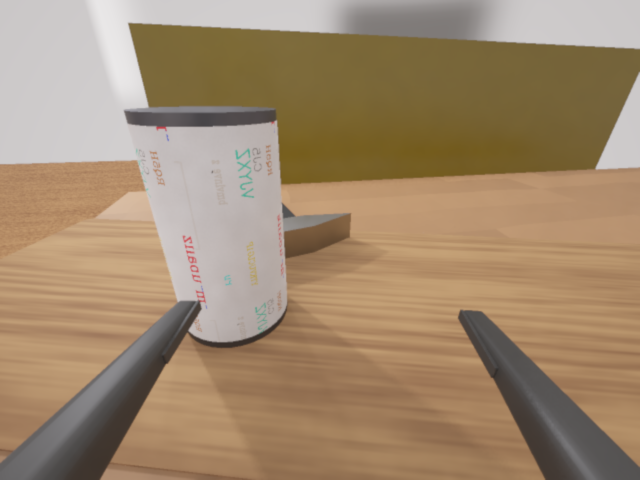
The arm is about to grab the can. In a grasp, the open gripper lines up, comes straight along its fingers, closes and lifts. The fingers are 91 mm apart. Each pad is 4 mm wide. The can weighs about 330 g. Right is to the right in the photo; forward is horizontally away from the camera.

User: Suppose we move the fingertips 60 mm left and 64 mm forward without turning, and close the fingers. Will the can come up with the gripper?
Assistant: Yes.

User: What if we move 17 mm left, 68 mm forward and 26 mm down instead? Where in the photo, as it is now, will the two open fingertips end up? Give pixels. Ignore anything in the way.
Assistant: [223, 263] and [371, 267]

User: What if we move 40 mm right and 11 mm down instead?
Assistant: [312, 327] and [560, 337]
